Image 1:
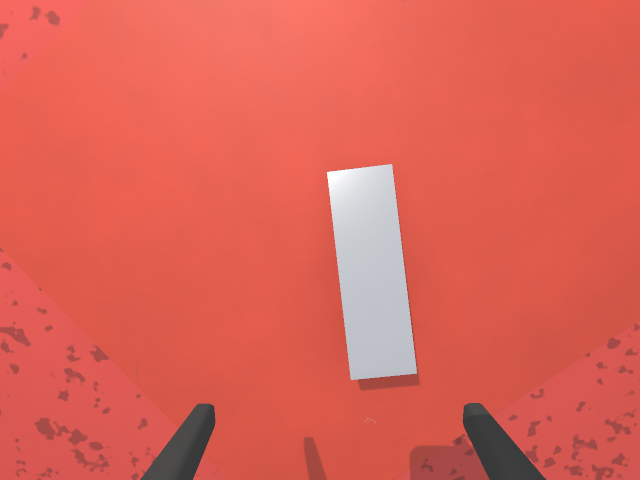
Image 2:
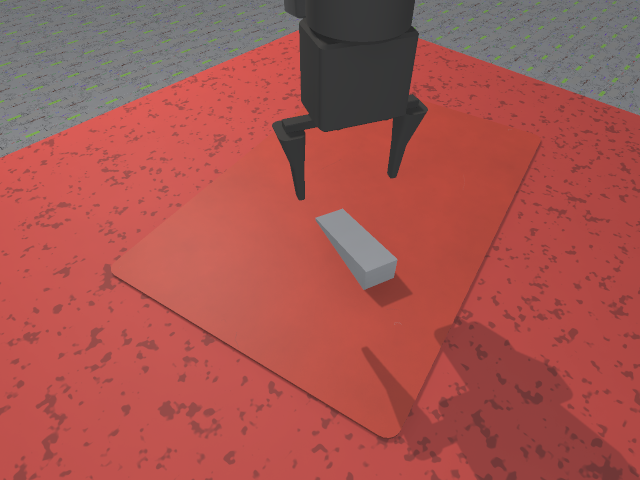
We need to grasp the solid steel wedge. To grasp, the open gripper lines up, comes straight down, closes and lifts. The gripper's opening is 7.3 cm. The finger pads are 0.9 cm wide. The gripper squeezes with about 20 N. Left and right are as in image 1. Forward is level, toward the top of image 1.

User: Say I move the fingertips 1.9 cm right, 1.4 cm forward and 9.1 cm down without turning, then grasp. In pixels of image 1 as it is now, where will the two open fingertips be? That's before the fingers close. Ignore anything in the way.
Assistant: (300, 278) and (443, 277)

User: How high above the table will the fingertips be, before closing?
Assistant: 0.8 cm

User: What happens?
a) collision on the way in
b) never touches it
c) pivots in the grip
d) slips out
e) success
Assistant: e

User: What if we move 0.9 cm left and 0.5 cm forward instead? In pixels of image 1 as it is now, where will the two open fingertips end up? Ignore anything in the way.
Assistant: (182, 398) and (431, 397)

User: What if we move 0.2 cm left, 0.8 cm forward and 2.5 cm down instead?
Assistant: (227, 350) and (434, 349)

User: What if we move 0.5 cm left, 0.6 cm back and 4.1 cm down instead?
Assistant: (232, 361) and (415, 361)

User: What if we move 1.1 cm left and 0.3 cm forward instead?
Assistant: (175, 405) and (424, 405)
